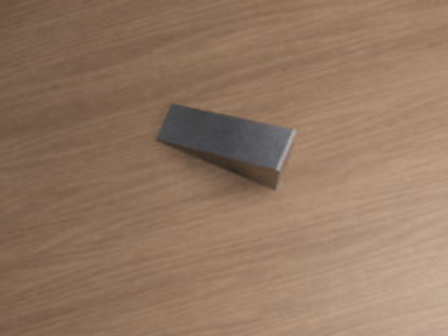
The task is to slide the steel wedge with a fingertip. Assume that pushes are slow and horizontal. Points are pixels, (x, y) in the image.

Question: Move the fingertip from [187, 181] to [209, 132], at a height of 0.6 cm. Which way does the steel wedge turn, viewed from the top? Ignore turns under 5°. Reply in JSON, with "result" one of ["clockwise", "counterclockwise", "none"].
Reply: {"result": "clockwise"}
